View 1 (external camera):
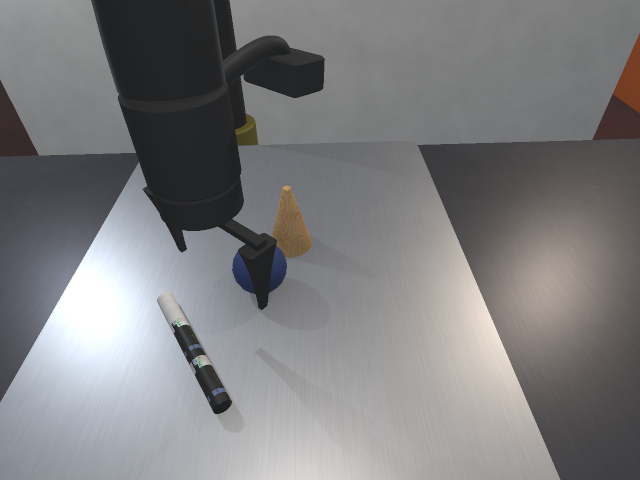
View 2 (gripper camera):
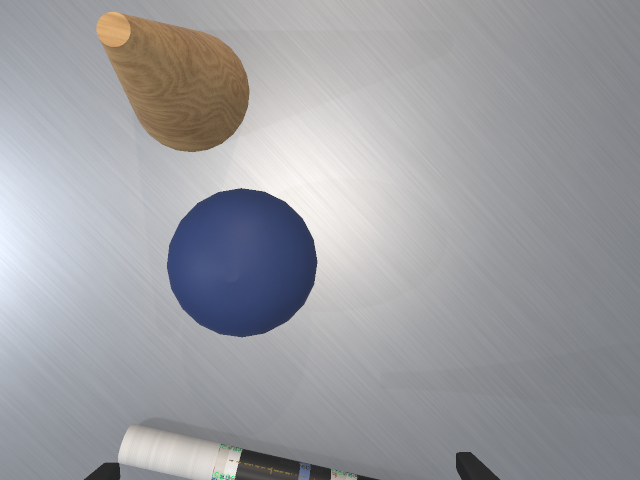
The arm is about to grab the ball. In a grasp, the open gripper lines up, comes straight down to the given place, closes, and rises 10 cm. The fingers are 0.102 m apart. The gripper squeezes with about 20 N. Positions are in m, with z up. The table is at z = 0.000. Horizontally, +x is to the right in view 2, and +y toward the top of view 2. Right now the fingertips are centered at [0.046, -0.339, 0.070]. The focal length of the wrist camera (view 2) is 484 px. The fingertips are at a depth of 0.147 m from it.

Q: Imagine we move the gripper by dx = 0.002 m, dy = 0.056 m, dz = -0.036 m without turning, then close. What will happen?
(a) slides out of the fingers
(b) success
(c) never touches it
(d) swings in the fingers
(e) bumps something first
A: b

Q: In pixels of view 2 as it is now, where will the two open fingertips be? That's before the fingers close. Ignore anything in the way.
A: [157, 270] and [435, 262]
